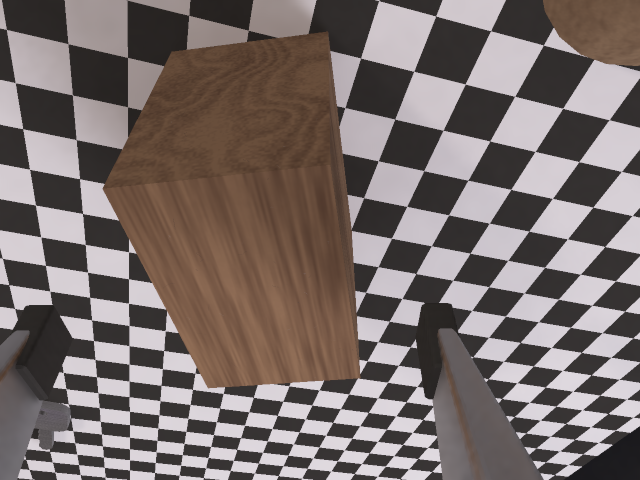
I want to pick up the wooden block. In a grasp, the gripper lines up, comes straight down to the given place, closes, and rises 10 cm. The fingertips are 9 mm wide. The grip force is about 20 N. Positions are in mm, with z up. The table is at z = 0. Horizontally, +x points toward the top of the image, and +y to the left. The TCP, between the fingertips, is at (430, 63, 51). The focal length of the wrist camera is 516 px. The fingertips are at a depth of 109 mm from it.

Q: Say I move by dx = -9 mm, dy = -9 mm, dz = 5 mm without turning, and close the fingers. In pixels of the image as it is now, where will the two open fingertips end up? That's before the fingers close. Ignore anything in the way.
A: (111, 366) and (457, 365)

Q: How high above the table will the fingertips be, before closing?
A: 57 mm

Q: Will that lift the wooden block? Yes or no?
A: No

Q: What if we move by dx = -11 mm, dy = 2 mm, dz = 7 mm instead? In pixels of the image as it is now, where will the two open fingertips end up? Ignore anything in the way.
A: (61, 380) and (405, 379)
